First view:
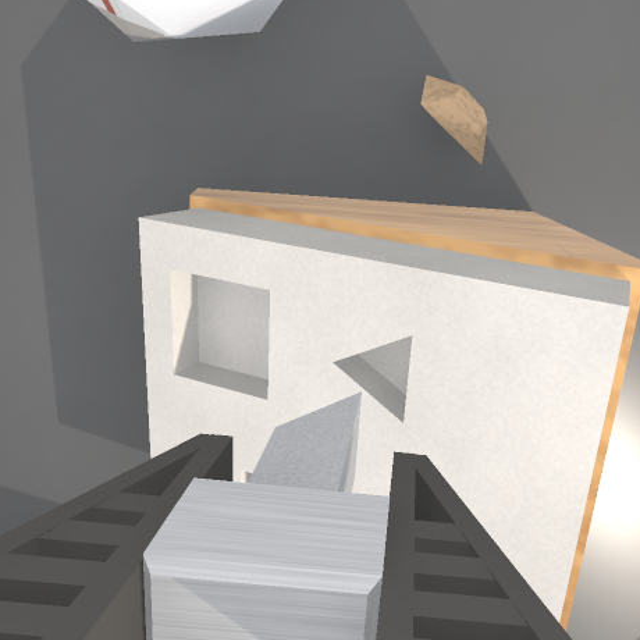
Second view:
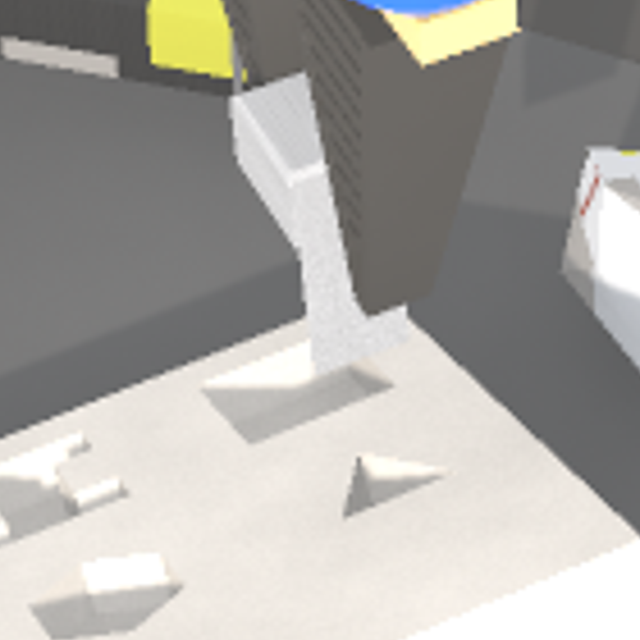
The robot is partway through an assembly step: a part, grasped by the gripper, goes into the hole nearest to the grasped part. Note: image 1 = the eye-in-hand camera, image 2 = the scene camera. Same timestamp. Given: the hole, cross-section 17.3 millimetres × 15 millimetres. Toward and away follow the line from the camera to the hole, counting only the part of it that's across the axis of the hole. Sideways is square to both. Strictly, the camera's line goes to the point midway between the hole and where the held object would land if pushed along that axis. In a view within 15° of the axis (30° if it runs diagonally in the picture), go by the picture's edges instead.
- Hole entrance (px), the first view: (382, 374)
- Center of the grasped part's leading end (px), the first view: (330, 432)
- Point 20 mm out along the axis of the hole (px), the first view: (330, 422)
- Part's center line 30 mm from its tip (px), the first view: (284, 580)
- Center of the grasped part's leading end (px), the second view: (349, 339)
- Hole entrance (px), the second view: (385, 481)
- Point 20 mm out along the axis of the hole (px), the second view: (351, 350)
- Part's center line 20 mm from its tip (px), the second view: (337, 227)
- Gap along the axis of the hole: 22.2 mm
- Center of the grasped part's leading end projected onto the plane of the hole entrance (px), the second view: (387, 485)
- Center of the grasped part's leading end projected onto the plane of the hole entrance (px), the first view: (388, 377)
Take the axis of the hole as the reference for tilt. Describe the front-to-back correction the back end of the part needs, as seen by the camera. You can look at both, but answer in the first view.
Leaning away from the camera
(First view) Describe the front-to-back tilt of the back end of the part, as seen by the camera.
Leaning toward the camera
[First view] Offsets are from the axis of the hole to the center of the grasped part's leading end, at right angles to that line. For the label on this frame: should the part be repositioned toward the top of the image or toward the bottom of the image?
Top
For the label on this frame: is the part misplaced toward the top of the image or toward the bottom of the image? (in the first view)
Bottom
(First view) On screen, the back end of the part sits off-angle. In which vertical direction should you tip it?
Up
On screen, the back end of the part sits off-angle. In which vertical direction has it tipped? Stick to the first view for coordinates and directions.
Down
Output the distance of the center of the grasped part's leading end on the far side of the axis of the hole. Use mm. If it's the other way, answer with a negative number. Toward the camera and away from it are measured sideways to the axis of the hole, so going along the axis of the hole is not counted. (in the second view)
-1.2
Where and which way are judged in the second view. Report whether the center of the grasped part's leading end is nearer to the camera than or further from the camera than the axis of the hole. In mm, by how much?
Nearer, 1.2 mm
